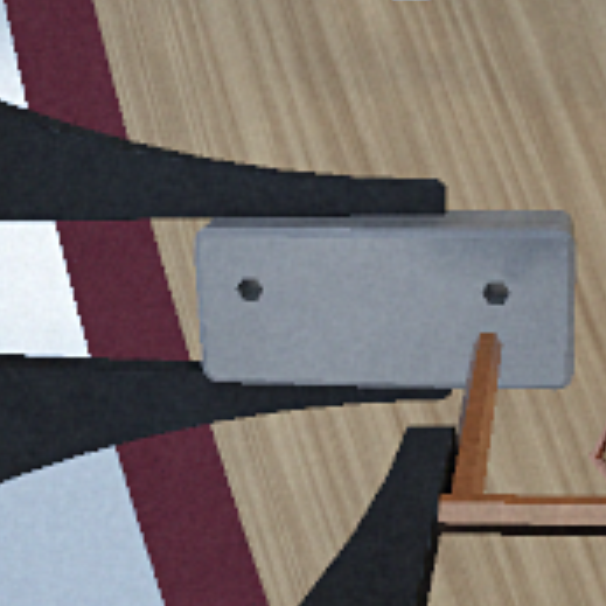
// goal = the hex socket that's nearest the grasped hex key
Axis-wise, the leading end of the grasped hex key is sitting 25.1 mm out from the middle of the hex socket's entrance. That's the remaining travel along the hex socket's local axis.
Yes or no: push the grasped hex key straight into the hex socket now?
Yes. It's lined up and straight, so guide it straight in.
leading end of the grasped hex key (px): [487, 344]
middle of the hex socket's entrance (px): [496, 293]
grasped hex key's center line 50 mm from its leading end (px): [462, 505]
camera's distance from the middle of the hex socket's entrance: 19.0 cm
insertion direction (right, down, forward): [0.07, -0.21, 0.97]
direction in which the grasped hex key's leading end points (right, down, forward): [0.07, -0.21, 0.97]
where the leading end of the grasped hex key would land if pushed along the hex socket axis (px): [496, 293]
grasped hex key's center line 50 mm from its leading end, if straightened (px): [462, 505]
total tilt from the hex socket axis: 0 degrees
